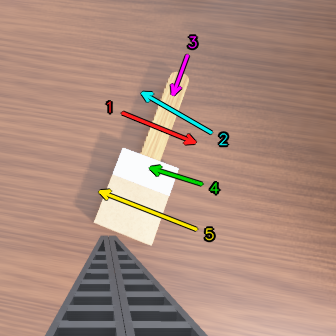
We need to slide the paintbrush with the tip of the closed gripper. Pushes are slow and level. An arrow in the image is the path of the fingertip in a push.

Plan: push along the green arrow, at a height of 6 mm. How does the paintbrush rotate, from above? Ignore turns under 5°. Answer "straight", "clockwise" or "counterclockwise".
straight
